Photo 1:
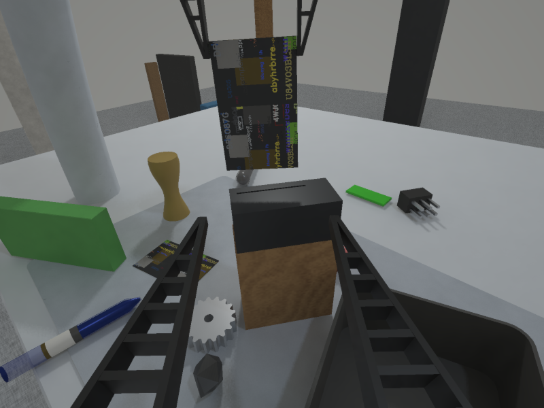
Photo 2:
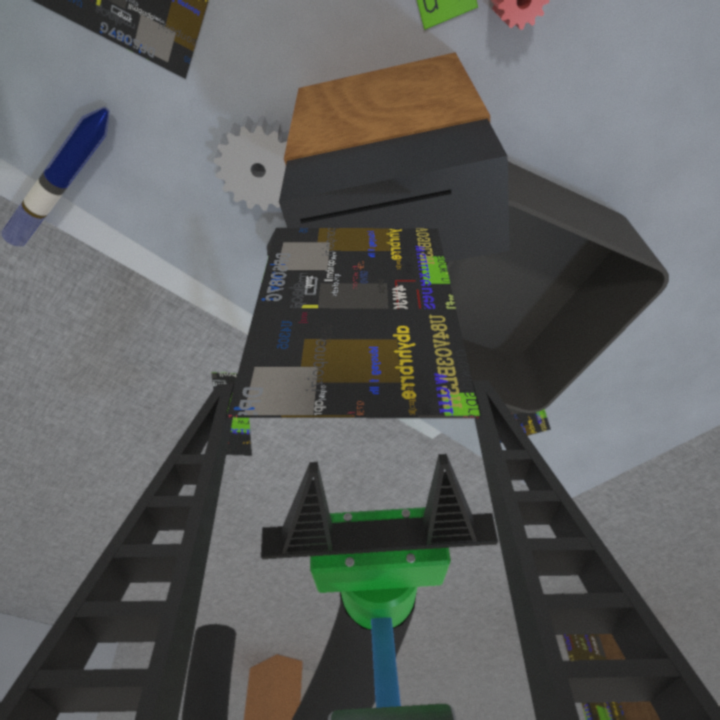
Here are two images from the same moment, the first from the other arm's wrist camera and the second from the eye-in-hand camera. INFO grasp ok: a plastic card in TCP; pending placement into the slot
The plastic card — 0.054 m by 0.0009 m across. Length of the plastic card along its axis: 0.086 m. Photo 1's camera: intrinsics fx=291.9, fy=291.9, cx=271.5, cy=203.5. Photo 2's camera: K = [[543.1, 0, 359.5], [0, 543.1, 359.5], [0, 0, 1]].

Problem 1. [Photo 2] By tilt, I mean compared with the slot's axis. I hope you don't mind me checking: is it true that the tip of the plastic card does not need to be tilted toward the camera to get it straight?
No

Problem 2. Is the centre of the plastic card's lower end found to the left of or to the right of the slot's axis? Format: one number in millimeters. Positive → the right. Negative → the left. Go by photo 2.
-6.5

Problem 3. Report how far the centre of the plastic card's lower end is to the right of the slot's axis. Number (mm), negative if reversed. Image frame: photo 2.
-6.5

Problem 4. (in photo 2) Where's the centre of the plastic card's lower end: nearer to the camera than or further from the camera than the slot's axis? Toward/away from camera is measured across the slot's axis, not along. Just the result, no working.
nearer

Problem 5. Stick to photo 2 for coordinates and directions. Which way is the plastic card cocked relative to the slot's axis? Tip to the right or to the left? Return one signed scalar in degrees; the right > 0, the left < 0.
1

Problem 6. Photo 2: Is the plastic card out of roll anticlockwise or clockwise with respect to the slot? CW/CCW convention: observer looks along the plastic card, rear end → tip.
clockwise

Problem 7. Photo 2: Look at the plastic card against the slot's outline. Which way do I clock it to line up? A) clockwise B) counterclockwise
B
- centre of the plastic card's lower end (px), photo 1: x=262, y=169
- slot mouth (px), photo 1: x=271, y=189
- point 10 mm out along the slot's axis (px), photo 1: x=271, y=178
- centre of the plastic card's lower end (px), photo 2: x=356, y=229
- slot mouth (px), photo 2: x=374, y=206
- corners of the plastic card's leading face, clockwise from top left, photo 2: x=280, y=227, x=433, y=228, x=433, y=230, x=280, y=230
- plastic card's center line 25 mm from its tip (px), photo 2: x=356, y=268
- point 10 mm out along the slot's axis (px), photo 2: x=375, y=220
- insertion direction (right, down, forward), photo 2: [-0.02, -0.68, 0.73]
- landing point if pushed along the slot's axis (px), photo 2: x=356, y=204
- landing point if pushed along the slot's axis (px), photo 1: x=263, y=189
